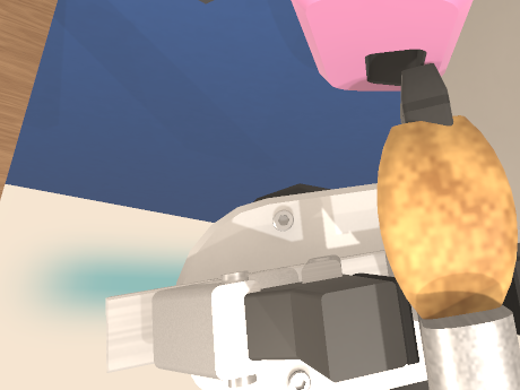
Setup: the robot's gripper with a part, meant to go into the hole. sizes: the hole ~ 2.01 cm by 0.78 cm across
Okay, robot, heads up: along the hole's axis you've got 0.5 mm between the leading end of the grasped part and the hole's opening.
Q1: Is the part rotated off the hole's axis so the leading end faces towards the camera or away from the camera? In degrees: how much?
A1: Towards, 1°

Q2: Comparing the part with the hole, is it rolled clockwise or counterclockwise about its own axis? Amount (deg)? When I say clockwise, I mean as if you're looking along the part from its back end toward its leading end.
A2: Counterclockwise, 1°

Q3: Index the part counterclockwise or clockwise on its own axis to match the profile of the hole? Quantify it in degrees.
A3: Clockwise, 1°
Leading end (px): [416, 77]
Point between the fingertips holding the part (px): [468, 308]
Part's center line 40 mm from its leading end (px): [467, 364]
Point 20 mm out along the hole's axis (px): [395, 207]
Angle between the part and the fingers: 90°
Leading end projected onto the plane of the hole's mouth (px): [416, 73]
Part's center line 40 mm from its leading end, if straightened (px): [421, 368]
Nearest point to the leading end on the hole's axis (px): [394, 73]
